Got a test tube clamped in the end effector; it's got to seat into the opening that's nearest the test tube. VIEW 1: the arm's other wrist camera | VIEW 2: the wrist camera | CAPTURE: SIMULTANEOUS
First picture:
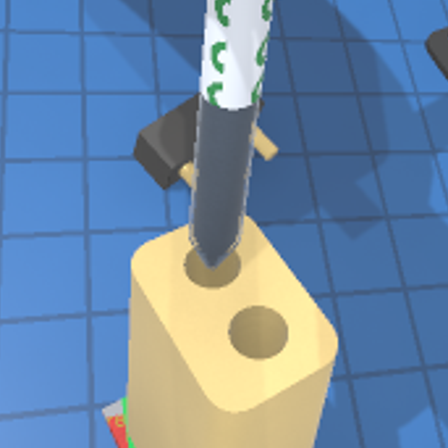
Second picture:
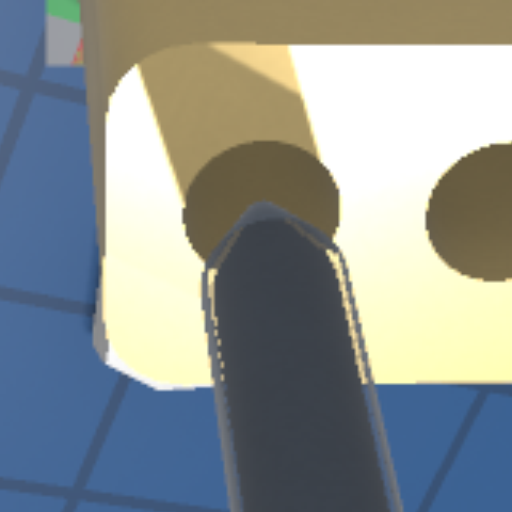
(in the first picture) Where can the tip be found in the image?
(211, 264)
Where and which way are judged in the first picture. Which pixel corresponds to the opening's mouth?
(212, 264)
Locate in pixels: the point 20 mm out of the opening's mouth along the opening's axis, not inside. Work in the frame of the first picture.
(219, 197)
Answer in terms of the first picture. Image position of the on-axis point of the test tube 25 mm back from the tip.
(220, 179)
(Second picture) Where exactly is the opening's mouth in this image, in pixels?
(262, 212)
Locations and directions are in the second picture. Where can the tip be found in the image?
(262, 216)
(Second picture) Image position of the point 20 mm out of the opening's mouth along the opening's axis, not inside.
(289, 363)
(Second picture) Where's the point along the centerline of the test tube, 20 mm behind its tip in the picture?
(289, 367)
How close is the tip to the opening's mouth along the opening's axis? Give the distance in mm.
0.2 mm
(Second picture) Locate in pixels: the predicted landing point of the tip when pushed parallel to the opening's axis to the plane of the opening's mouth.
(262, 215)
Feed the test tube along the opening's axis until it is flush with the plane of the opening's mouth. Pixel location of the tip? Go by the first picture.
(211, 264)
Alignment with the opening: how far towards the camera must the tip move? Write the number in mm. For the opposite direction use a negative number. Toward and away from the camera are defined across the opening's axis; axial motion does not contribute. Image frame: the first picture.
-0.1
